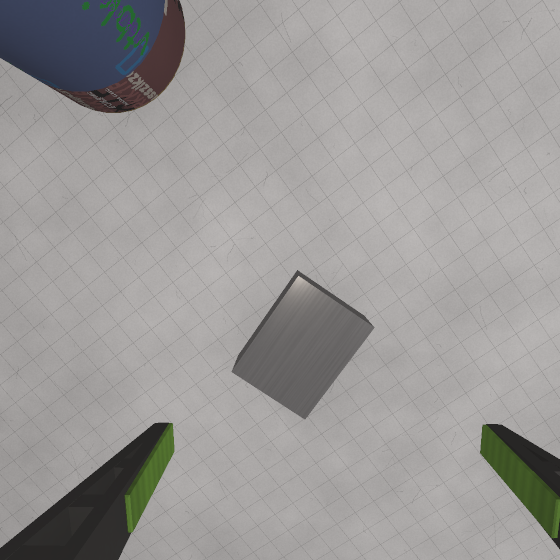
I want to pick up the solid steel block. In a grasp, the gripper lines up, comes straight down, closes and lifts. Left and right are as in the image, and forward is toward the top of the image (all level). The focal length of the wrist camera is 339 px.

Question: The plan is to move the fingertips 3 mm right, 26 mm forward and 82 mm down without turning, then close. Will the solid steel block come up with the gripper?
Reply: No.
